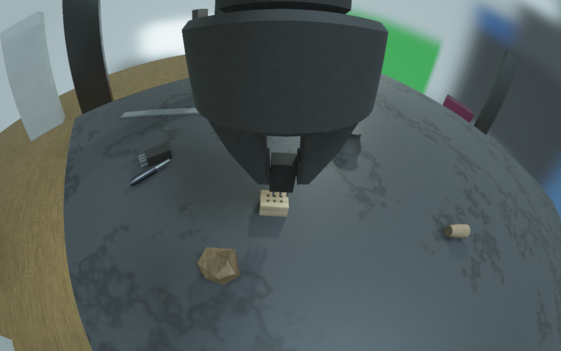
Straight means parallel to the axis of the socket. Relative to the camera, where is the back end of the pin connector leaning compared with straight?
Toward the camera
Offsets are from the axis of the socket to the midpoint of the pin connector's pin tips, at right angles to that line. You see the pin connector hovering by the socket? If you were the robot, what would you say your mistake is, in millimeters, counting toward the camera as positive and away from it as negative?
+1.6 mm
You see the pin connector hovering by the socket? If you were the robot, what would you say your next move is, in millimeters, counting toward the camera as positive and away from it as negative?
-1.6 mm
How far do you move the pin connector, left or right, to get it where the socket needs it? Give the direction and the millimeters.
3.5 mm left
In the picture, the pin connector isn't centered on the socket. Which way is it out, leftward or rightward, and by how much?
Rightward, 3.5 mm
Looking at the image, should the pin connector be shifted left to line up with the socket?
Yes
